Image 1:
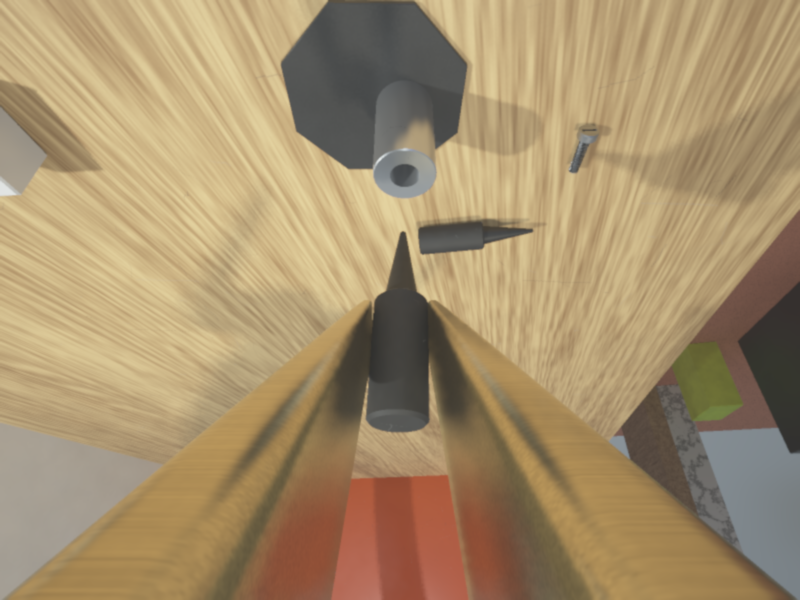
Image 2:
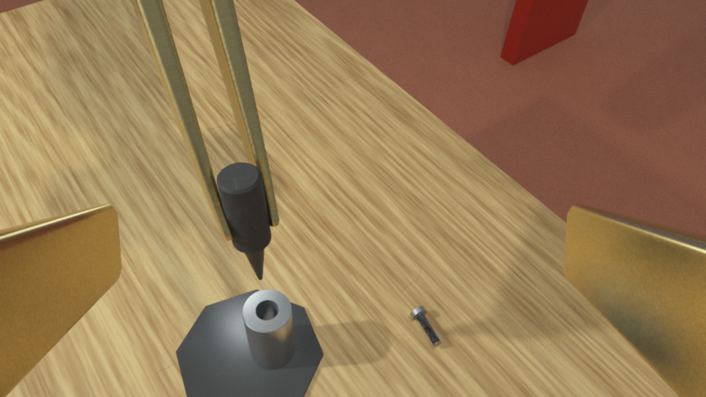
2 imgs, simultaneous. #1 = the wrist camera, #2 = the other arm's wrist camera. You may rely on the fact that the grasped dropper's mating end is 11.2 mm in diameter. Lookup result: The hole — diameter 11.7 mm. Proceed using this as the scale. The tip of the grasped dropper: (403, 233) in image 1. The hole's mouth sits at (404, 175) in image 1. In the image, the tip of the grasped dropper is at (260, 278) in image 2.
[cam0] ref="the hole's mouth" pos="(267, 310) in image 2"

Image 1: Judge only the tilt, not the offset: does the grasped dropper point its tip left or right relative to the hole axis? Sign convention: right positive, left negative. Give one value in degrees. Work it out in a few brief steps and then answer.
Tip at (403, 233)
50 mm back along its center line: (399, 362)
If it were straight, that would be at (403, 365)
The difference has a component of 4.4 px left
At about 3.48 px/mm, that's 4.4 / 3.48 = 1.3 mm
Its back end leans asin(1.3 / 50) = 1° that way, so its tip points right
Answer: 1

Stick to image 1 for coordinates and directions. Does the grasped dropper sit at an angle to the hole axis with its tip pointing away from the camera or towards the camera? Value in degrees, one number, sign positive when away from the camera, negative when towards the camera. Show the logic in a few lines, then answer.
Tip at (403, 233)
50 mm back along its center line: (399, 362)
If it were straight, that would be at (403, 365)
The difference has a component of 3.2 px towards the camera
At about 1.36 px/mm, that's 3.2 / 1.36 = 2.4 mm
Its back end leans asin(2.4 / 50) = 3° that way, so its tip points away from the camera
Answer: 3
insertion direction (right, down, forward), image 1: [0.00, -0.85, 0.52]
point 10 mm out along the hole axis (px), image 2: (265, 299)
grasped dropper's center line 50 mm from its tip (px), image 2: (245, 207)
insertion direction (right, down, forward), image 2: [-0.03, 0.64, 0.77]
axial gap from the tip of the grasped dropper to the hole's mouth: 29.5 mm
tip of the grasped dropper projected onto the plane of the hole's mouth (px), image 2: (265, 309)
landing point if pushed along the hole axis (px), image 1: (402, 175)

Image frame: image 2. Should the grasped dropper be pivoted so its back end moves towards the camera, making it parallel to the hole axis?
yes
